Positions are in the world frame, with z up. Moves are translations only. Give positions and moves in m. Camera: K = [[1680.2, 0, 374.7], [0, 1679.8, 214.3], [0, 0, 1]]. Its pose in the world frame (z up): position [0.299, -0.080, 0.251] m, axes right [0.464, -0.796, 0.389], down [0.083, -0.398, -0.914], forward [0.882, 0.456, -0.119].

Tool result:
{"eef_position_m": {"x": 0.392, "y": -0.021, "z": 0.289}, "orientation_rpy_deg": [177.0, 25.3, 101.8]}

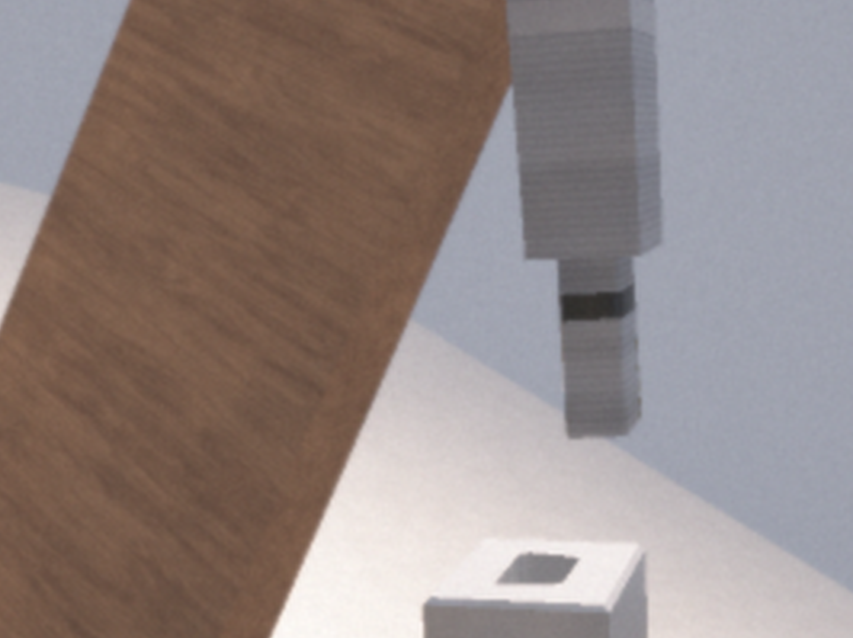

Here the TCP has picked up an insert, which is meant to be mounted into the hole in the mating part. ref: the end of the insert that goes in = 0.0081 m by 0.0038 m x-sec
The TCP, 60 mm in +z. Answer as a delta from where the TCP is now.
{"x": 0.000, "y": 0.000, "z": 0.060}
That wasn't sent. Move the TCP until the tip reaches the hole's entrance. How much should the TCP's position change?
{"x": 0.001, "y": 0.000, "z": -0.010}
